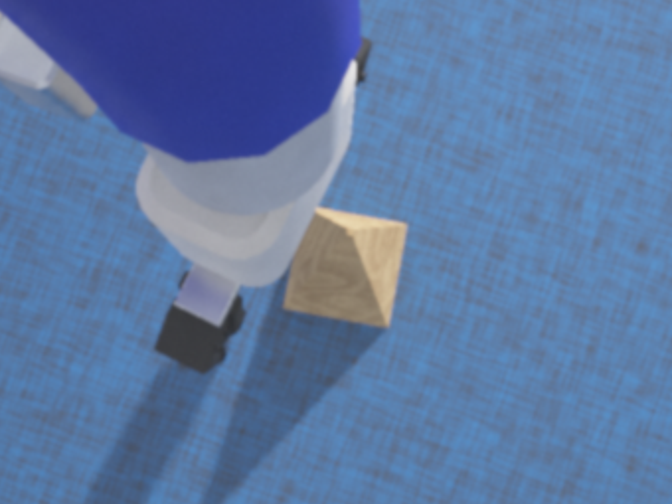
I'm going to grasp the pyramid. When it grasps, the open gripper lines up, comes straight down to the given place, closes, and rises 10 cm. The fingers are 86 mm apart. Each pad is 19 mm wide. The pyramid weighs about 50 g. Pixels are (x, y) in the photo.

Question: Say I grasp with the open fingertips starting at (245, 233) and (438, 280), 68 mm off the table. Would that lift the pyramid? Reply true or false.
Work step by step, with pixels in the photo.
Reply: Way in: clear.
The fingers overlap it by 11 mm from their tips.
Width at the pads: 9 mm
Once gripped, the pads press on it about 20° from head-on.
Weight: about 50 g
Center of mass: (346, 258), 2 mm horizontally from the middle of where it's gripped
The pads can hold that.
Answer: true
